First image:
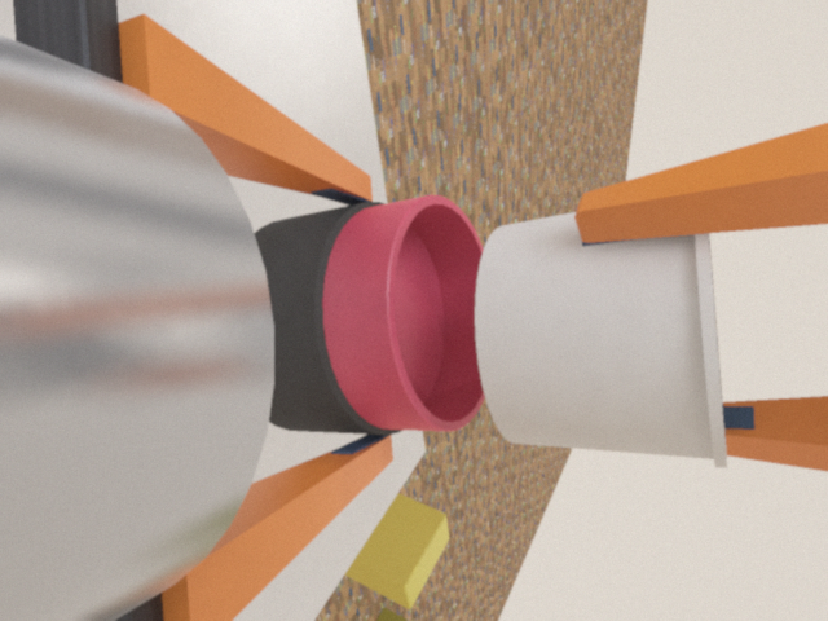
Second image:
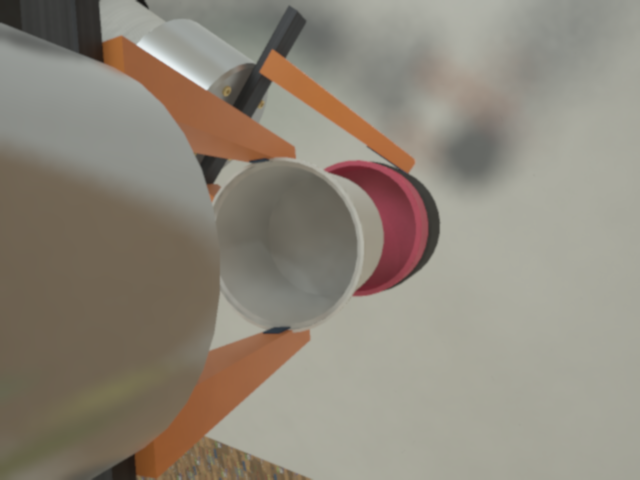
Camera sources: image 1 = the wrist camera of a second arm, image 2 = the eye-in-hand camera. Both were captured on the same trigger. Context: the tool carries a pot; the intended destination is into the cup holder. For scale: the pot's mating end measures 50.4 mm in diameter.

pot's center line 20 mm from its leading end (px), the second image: (303, 240)
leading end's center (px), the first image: (515, 333)
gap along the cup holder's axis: 18.2 mm
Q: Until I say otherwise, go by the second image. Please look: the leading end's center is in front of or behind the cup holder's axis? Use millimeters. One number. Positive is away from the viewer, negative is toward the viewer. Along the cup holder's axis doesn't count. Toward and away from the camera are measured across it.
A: 7.2
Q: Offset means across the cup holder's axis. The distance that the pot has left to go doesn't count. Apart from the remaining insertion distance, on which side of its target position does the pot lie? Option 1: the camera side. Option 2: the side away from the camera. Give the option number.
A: 2
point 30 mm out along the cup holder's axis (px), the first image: (568, 302)
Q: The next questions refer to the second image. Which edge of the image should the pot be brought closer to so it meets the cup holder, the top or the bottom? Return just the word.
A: top
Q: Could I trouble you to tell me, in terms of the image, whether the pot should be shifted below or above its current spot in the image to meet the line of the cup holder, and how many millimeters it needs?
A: Above, 1.7 mm
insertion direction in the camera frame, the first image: [-0.86, 0.07, 0.50]
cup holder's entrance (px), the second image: (352, 228)
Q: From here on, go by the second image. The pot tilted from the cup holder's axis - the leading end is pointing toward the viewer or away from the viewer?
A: away
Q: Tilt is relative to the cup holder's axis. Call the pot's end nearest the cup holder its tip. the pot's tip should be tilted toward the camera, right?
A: yes
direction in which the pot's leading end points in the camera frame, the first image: [-0.88, 0.07, 0.47]
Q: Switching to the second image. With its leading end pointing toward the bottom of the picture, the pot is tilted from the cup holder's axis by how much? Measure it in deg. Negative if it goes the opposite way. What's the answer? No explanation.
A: -2
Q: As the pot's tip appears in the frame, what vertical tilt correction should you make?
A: Tip tilted down
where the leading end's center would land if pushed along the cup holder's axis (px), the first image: (446, 337)
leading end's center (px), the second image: (322, 236)
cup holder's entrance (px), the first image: (452, 312)
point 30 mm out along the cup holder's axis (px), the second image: (328, 231)
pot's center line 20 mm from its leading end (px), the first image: (604, 328)
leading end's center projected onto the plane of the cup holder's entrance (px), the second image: (337, 234)
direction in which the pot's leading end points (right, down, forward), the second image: [0.34, -0.08, 0.94]
